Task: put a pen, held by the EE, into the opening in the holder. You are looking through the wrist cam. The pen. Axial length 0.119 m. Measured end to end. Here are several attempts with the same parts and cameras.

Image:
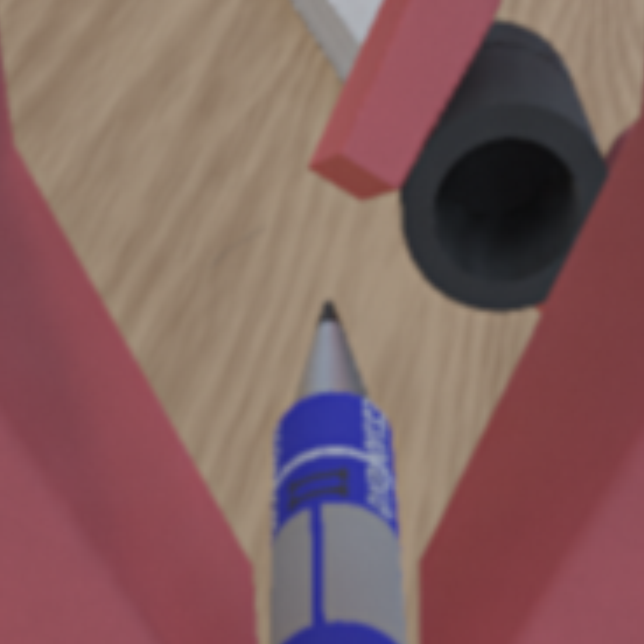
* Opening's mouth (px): (506, 211)
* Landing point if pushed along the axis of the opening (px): (333, 219)
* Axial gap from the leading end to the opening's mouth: 28.4 mm

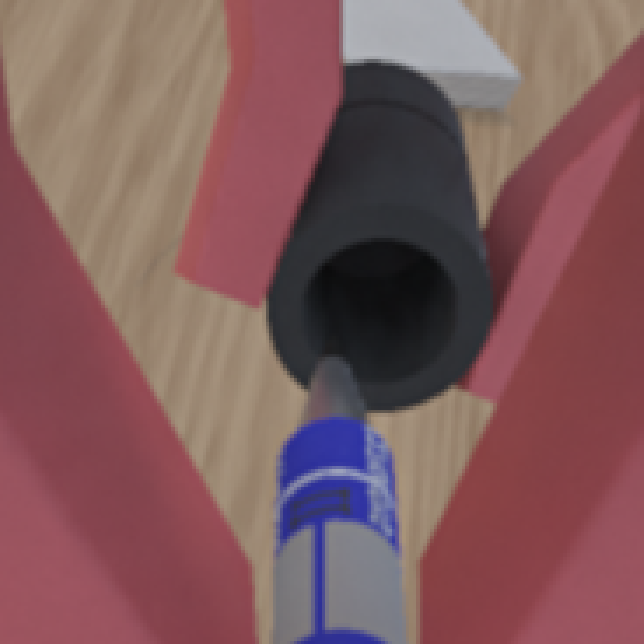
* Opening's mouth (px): (379, 312)
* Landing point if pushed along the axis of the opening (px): (331, 316)
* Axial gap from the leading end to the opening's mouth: 5.9 mm

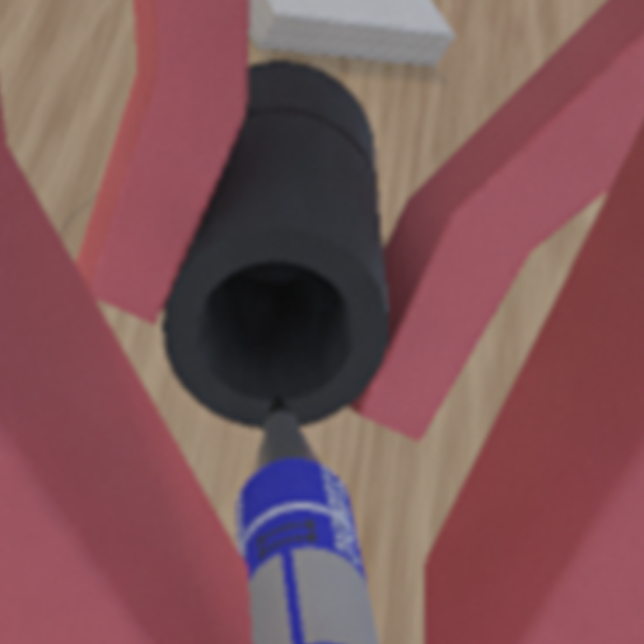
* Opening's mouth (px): (275, 333)
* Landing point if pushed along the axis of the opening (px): (277, 379)
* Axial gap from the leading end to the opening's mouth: 4.2 mm

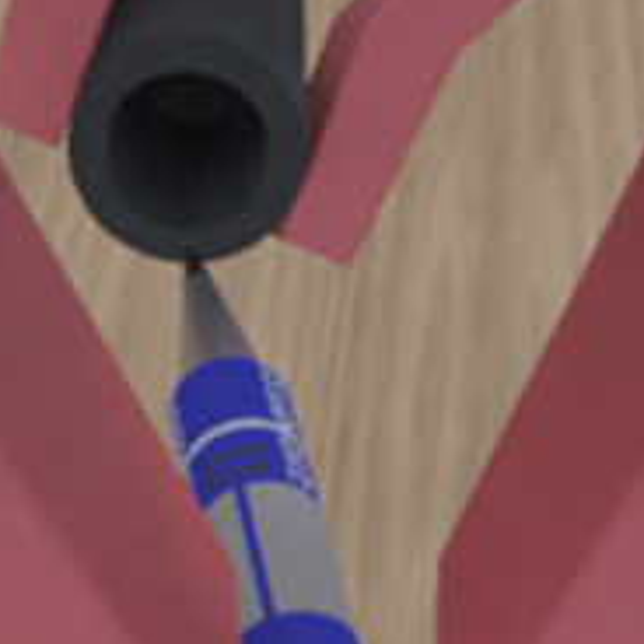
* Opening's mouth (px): (186, 153)
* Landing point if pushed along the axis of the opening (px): (193, 217)
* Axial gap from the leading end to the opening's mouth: 7.6 mm

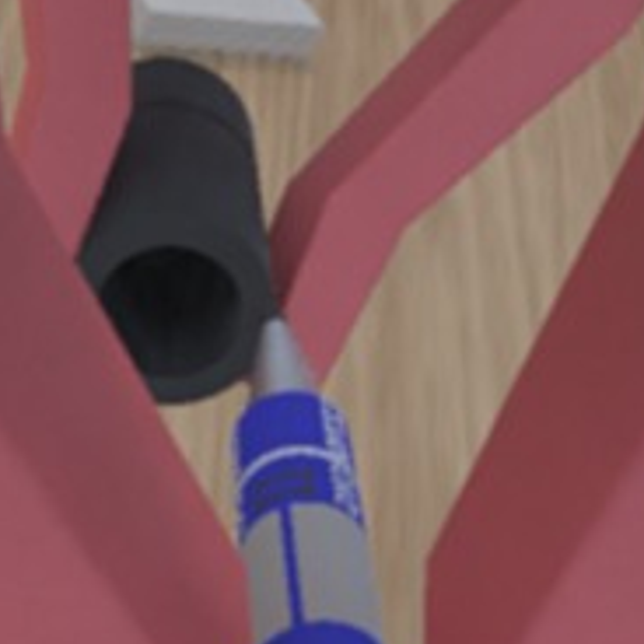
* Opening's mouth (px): (169, 314)
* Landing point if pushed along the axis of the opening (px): (263, 229)
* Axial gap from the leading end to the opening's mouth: 16.3 mm

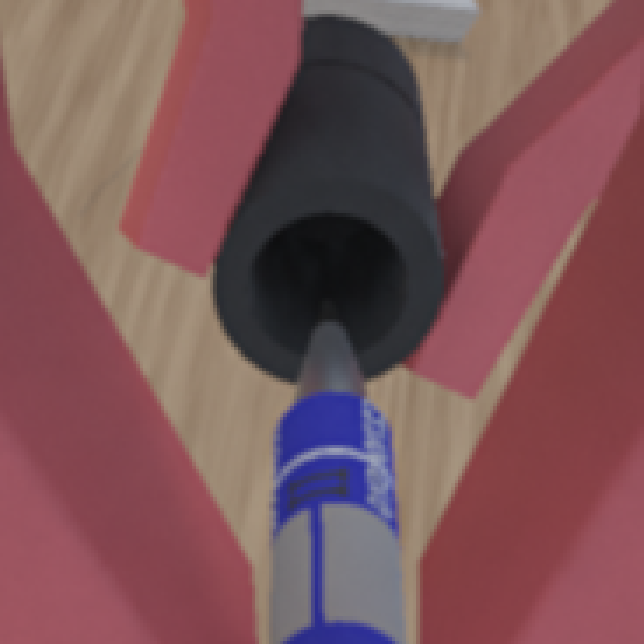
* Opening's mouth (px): (328, 287)
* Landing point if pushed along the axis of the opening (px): (328, 287)
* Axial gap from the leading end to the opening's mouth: 3.5 mm

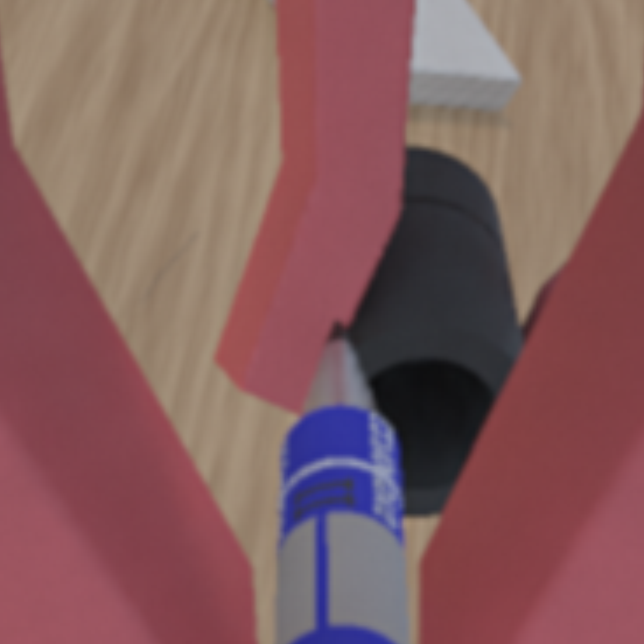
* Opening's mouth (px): (422, 425)
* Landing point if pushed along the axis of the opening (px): (337, 323)
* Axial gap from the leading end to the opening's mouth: 0.2 mm

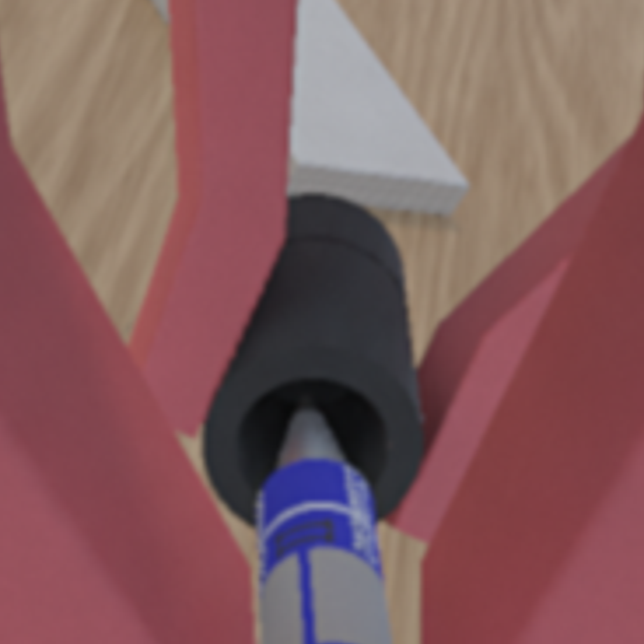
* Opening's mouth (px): (312, 448)
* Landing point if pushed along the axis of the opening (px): (305, 399)
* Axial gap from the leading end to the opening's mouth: 0.2 mm
